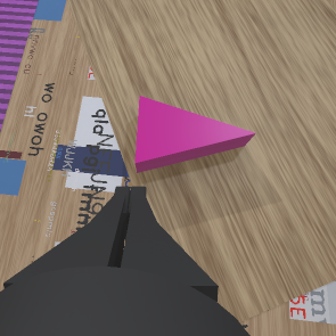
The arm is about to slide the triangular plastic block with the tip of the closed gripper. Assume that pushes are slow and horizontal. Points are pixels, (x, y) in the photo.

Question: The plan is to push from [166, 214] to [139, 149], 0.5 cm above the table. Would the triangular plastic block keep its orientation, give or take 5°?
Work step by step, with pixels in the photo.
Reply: In the photo, it goes mostly up.
The center of mass is at [175, 136]. Projected to the push's height, it's at [174, 141].
The push's line passes left of the center of mass.
Pushing up, left of the center of mass, turns it clockwise.
Answer: No
